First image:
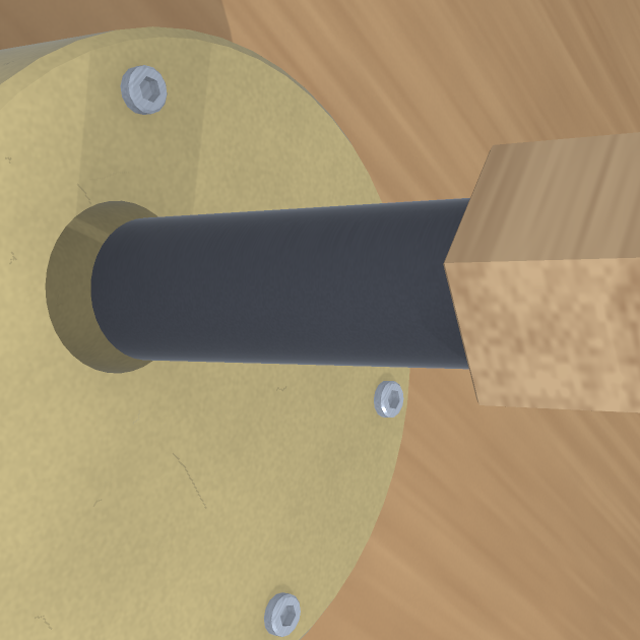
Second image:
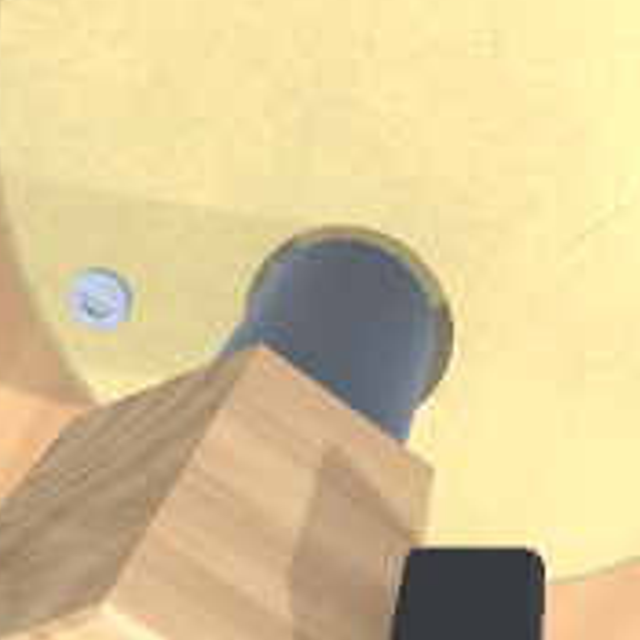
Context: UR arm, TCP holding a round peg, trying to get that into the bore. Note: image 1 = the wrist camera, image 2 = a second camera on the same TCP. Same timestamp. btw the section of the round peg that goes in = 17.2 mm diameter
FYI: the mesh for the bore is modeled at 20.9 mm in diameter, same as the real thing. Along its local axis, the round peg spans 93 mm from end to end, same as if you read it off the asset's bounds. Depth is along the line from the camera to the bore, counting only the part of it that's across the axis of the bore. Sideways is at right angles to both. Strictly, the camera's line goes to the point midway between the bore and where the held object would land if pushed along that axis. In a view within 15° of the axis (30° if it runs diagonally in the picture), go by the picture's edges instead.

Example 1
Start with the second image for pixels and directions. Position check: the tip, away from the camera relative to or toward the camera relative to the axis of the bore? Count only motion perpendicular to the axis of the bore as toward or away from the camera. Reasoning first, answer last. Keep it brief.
The second image: tip at [349, 321], bore at [349, 330]
The first image: tip at [138, 289], bore at [121, 287]
Let g be the gap along the axis, d the offset away from the second image's camera, and s the offset to the right in the second image
s ≈ -0.3 mm
In the second image it looks -0.8 mm out along the axis: 0.32 g + 0.95 d = -0.8
In the first image it looks 1.9 mm out along the axis: 0.64 g - 0.72 d - 0.28 s = 1.9
Solving: g = 1.4 mm, d = -1.3 mm
So: Toward

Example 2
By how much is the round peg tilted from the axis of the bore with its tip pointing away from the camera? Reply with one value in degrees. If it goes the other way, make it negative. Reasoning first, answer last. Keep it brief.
If it were straight, the round peg would be seen about 18° from end-on
It's seen about 18° from end-on
Its back end leans 18 - 18 = 0°
So: 0

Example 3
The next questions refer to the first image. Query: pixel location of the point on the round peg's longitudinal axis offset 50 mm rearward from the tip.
[490, 283]

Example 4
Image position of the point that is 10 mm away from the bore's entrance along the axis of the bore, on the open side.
[179, 287]

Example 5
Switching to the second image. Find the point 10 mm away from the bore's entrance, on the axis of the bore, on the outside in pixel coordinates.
[337, 362]

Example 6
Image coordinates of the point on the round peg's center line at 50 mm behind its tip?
[260, 517]

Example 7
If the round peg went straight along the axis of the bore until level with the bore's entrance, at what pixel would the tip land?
[351, 317]

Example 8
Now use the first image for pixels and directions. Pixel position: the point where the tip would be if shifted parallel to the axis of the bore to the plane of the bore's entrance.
[130, 289]

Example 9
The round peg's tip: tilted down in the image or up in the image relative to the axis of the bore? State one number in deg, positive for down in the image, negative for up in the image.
1

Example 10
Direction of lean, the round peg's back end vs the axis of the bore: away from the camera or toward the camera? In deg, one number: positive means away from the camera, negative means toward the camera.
1

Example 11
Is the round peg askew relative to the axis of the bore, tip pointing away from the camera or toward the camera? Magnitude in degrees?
Toward, 1°
